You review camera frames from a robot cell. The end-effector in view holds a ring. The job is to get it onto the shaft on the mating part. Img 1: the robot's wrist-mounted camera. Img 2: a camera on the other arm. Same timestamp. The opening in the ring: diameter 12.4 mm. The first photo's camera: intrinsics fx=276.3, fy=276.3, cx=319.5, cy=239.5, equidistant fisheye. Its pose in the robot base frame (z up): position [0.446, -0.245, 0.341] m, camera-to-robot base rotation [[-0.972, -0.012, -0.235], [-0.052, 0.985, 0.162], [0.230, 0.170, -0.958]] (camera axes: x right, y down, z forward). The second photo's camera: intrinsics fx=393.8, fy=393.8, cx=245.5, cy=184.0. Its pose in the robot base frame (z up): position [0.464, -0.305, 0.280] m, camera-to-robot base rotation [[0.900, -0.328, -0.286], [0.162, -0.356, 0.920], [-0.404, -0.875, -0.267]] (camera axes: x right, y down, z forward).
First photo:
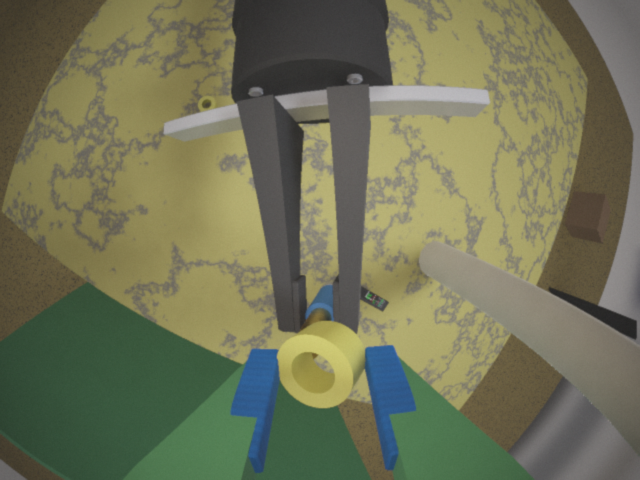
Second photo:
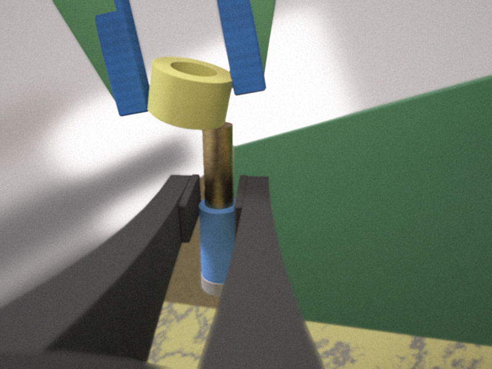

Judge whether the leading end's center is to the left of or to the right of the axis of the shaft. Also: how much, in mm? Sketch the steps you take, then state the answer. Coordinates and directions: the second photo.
Leading end at [187, 114], shaft at [217, 124]
Gap along the axis ≈ 2.7 mm
Pushed straight on, it lands at [188, 123]
Its miss has a component of 29.5 px left
Scale that way ≈ 3.59 px/mm
Offset = 29.5 / 3.59 = 8.2 mm
So: Left, 8.2 mm
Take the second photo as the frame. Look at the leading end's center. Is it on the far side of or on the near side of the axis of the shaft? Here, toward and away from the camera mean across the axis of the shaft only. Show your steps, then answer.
The second photo: leading end at [187, 114], shaft at [217, 124]
The first photo: leading end at [330, 354], shaft at [305, 348]
Let g be the gap along the axis, d the offset away from the second photo's camera, and s the offset to the right in the second photo
s ≈ -8.2 mm
In the second photo it looks 2.9 mm out along the axis: 0.97 g + 0.23 d + 0.01 s = 2.9
In the first photo it looks 7.5 mm across the axis (right is positive): 0.58 d - 0.81 s = 7.5
Solving: g = 2.7 mm, d = 1.5 mm
So: Far side
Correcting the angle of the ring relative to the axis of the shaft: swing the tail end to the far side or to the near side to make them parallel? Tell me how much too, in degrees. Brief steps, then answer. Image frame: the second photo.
If it were straight, the ring would be seen about 78° from end-on
It's seen about 69° from end-on
Its tail end leans 78 - 69 = 9° to the near side, so its leading end points to the far side
So: Far side, 9°
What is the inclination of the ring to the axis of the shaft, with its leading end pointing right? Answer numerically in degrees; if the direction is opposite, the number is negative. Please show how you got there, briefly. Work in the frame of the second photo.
Leading end at [187, 114]
10 mm back along its center line: [192, 79]
If it were straight, that would be at [185, 77]
The difference has a component of 7.0 px right
At about 3.77 px/mm, that's 7.0 / 3.77 = 1.9 mm
Its tail end leans asin(1.9 / 10) = 11° that way, so its leading end points left
So: -11
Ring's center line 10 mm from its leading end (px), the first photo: [316, 369]
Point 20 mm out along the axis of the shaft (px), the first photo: [286, 386]
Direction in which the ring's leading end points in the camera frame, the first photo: [0.40, -0.02, 0.92]
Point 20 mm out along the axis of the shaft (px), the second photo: [215, 48]
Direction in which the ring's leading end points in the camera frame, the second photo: [-0.21, 0.85, 0.48]
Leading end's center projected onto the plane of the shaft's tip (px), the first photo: [332, 350]
